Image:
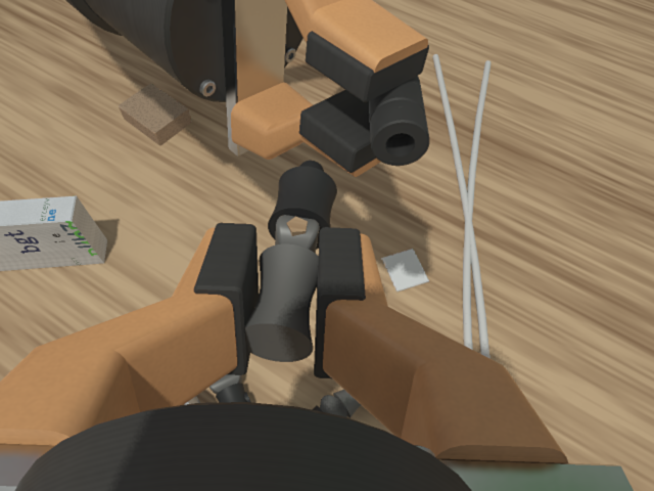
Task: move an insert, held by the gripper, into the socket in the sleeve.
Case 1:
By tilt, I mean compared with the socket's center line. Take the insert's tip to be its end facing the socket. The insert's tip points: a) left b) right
b

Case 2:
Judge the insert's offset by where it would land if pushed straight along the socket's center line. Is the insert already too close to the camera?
No

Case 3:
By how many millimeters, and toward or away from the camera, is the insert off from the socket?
6.1 mm away from the camera.

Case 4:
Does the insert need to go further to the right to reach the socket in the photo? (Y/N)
Y
